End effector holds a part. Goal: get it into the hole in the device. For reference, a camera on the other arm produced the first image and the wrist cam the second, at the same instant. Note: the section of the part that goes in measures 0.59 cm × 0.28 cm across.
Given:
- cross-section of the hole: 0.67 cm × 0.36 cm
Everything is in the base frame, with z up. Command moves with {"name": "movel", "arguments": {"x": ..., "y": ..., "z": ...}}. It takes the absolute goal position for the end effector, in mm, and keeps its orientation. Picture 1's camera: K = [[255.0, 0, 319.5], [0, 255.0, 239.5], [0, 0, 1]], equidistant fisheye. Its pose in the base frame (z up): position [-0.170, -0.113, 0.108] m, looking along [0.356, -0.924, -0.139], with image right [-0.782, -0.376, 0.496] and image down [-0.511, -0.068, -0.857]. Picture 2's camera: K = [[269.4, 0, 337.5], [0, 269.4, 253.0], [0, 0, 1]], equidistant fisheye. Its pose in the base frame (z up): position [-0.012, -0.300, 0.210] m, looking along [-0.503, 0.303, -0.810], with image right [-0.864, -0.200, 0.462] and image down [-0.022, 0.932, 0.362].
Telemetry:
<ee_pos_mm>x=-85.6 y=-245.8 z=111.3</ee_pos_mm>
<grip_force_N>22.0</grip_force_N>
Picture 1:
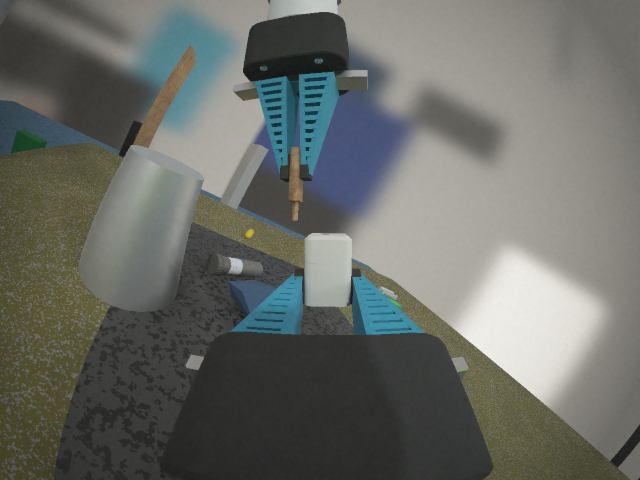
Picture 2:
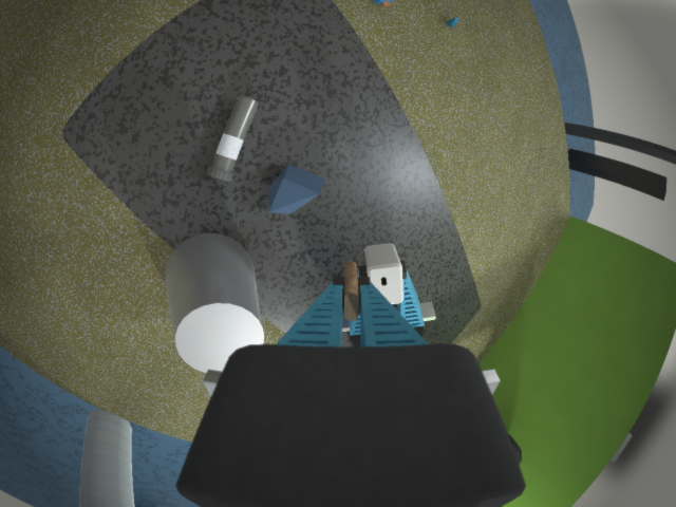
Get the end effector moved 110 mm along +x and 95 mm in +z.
{"name": "movel", "arguments": {"x": 24.4, "y": -245.8, "z": 206.3}}
